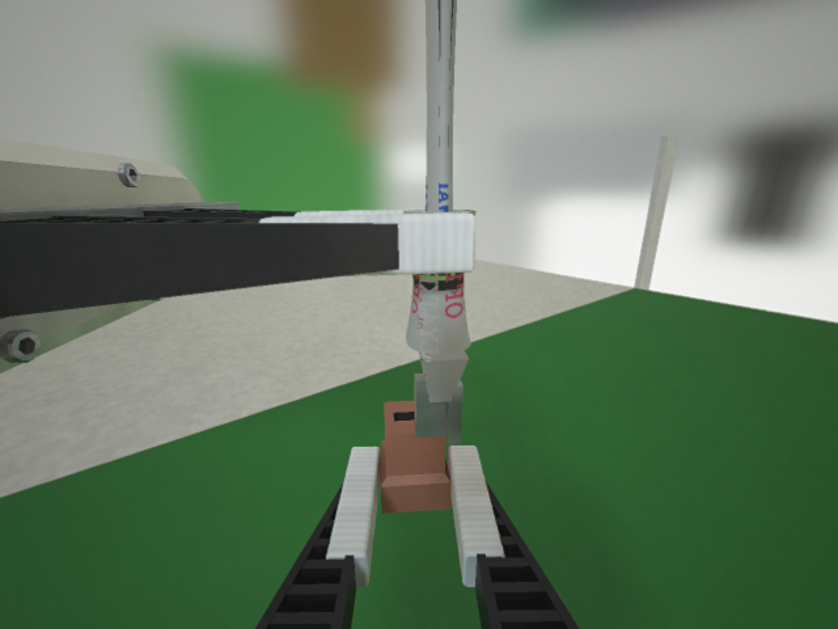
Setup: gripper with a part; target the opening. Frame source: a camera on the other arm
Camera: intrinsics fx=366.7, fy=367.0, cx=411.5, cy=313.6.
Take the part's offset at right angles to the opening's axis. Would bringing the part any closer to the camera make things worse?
Yes

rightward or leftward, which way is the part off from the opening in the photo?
rightward

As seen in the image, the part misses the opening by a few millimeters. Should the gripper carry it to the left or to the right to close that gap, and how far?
To the left, 5.6 mm

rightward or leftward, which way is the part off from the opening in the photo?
rightward
